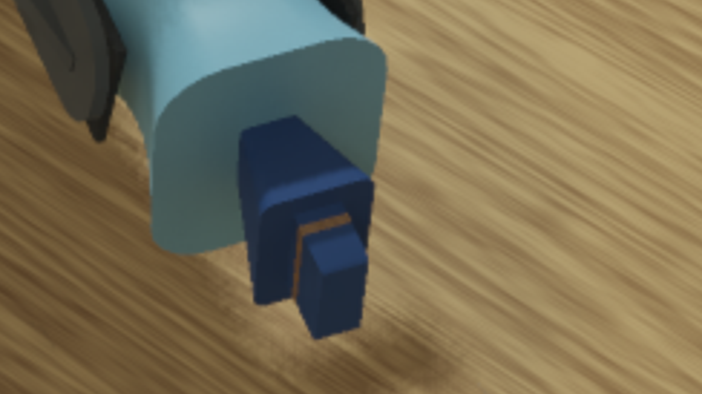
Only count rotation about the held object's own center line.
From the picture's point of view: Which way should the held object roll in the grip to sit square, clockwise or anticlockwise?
clockwise
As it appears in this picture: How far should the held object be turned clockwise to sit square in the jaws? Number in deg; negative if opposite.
+9.2
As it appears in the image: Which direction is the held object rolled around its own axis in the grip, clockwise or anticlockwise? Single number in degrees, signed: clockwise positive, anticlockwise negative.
-9.2
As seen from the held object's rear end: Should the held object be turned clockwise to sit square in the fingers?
no
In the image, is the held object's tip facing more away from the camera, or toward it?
toward
